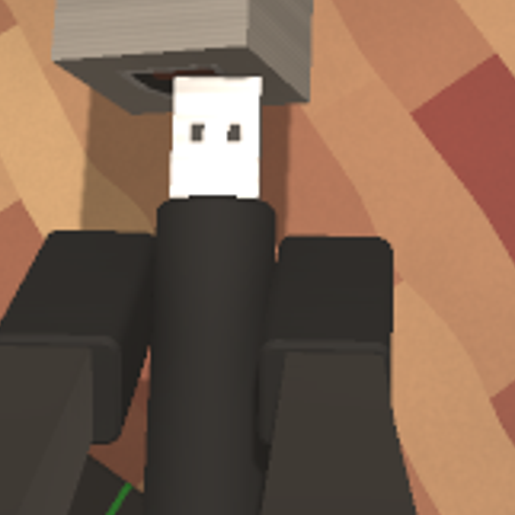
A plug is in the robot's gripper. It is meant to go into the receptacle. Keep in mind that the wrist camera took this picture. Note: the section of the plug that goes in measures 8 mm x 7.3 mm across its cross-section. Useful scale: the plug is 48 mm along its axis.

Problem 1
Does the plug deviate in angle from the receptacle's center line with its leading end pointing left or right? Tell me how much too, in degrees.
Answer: Left, 1°

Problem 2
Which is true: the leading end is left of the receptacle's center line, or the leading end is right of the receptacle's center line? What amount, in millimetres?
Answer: Right, 3.5 mm

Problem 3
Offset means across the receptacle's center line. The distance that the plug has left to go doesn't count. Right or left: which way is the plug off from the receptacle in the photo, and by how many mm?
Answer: Right, 3.5 mm

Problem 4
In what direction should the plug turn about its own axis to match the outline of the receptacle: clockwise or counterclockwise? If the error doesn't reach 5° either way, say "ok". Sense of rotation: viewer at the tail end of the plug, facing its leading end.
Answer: Counterclockwise

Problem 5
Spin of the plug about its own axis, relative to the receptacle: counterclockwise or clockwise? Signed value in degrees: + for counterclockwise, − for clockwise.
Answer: -16

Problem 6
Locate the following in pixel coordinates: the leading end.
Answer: (221, 84)

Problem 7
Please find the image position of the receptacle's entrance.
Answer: (185, 82)

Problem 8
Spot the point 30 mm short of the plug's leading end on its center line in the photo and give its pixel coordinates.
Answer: (210, 404)

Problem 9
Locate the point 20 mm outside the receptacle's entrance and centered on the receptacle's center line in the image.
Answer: (173, 290)

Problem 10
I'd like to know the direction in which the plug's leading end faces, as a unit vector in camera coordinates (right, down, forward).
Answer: [0.00, -0.94, 0.34]

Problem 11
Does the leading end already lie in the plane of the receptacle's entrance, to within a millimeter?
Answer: Yes

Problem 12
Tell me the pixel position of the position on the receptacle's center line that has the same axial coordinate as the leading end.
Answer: (185, 84)
